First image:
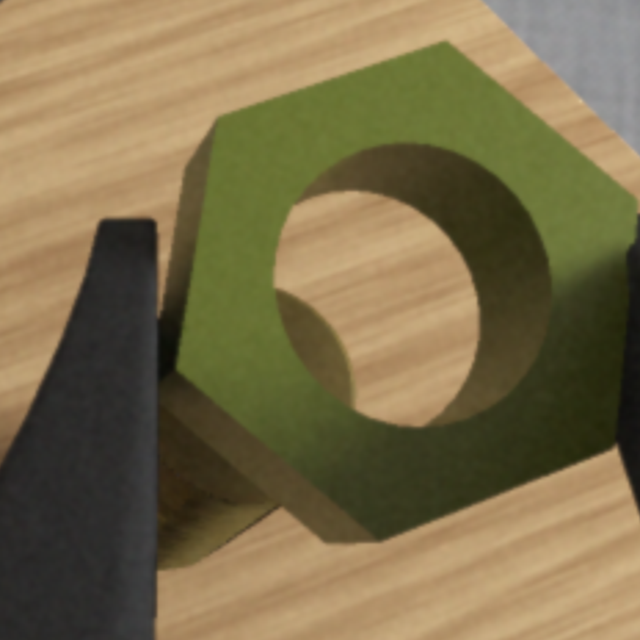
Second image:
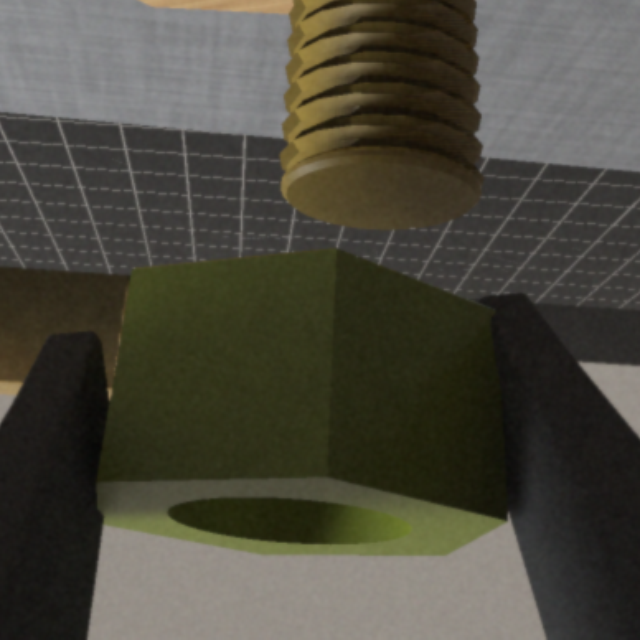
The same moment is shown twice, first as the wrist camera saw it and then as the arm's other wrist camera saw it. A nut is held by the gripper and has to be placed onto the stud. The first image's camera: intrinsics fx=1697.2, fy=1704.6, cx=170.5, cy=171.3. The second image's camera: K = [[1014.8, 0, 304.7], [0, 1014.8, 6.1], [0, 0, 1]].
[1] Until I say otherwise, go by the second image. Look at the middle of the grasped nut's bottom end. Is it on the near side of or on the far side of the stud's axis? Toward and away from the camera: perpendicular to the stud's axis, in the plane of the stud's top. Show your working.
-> The second image: leading end at (301, 322), stud at (380, 198)
The first image: leading end at (357, 315), stud at (249, 389)
Let g be the gap along the axis, d the offset away from the second image's camera, and s the offset to the right in the second image
s ≈ -8.5 mm
In the second image it looks 14.0 mm out along the axis: 0.94 g + 0.35 d + 0.01 s = 14.0
In the first image it looks 3.0 mm across the axis (right is positive): -0.68 d - 0.73 s = 3.0
Solving: g = 13.2 mm, d = 4.7 mm
=> Far side
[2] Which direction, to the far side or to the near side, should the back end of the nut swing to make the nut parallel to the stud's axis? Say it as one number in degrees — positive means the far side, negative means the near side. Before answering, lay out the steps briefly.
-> If it were straight, the nut would be seen about 76° from end-on
It's seen about 71° from end-on
Its back end leans 76 - 71 = 5° to the near side, so its leading end points to the far side
=> 5
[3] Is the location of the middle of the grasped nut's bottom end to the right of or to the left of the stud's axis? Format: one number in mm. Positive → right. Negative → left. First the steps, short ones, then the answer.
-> Leading end at (301, 322), stud at (380, 198)
Gap along the axis ≈ 13.3 mm
Pushed straight on, it lands at (307, 209)
Its miss has a component of 72.9 px left
Scale that way ≈ 8.54 px/mm
Offset = 72.9 / 8.54 = 8.5 mm
=> -8.5
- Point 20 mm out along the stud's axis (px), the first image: (286, 347)
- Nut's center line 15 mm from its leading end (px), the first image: (398, 291)
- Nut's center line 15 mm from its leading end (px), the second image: (292, 465)
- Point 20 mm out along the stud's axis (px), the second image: (378, 380)
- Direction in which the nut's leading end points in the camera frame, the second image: [0.06, -0.80, 0.59]
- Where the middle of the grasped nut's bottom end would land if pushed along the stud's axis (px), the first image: (328, 344)
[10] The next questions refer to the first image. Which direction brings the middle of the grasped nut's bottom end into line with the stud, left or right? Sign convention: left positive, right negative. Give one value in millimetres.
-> 8.4
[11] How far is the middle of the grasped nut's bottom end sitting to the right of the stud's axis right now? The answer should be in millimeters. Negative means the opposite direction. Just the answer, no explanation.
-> 8.4
